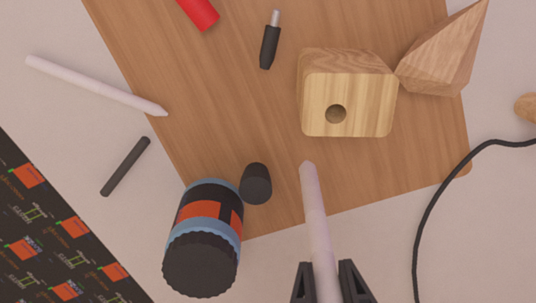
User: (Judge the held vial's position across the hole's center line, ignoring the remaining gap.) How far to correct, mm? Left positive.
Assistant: -21 mm
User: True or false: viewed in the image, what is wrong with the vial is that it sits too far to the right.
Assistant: False
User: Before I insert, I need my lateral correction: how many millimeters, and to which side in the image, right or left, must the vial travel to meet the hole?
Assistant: 21 mm, right
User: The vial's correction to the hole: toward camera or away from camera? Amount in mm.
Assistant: Toward camera, 8 mm.
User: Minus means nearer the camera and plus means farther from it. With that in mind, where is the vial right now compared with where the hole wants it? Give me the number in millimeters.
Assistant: +8 mm
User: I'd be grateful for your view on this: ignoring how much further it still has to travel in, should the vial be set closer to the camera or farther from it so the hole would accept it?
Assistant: closer
